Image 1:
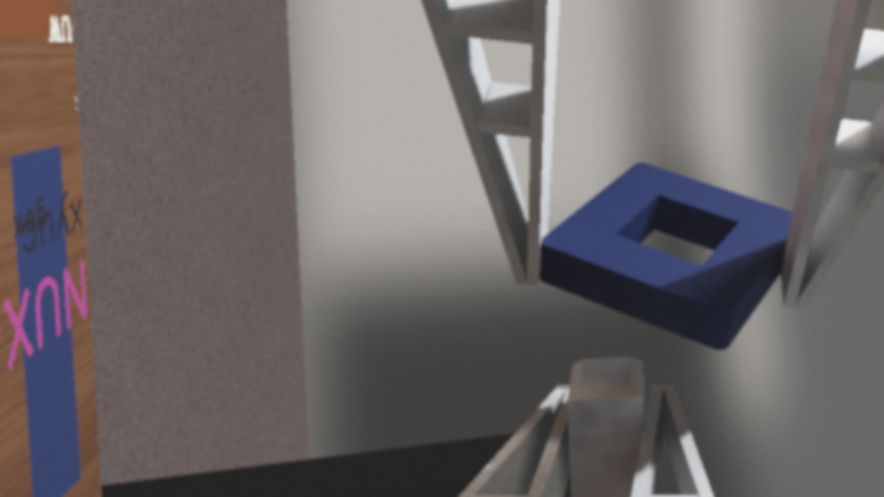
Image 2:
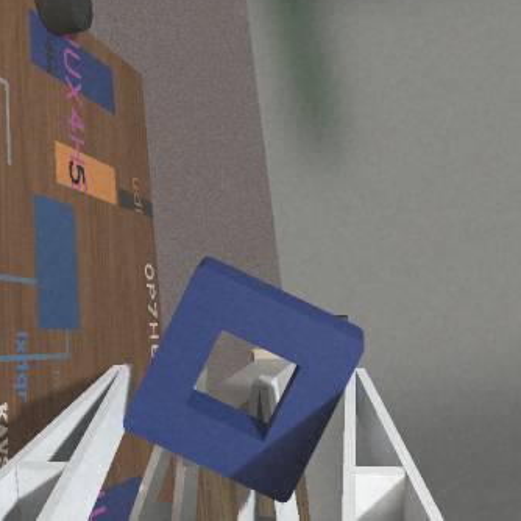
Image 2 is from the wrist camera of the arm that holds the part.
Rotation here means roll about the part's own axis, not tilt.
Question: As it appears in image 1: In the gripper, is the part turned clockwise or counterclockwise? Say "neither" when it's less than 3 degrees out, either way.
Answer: clockwise
